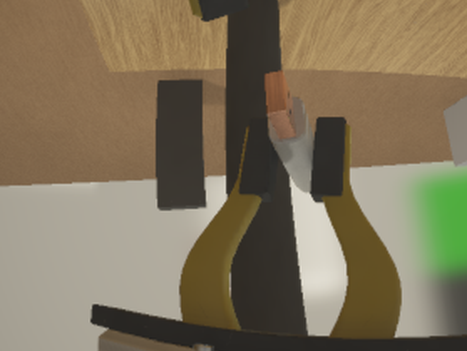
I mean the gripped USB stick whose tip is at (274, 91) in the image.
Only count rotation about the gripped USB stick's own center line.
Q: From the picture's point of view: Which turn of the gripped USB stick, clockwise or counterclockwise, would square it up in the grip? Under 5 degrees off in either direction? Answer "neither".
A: clockwise
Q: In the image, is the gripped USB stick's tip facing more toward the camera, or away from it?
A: toward
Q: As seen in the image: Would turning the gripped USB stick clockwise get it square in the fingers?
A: yes
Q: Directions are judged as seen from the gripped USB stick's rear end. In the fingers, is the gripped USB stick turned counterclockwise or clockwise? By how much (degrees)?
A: clockwise, 12 degrees
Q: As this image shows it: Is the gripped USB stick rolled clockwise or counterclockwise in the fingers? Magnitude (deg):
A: counterclockwise, 12 degrees
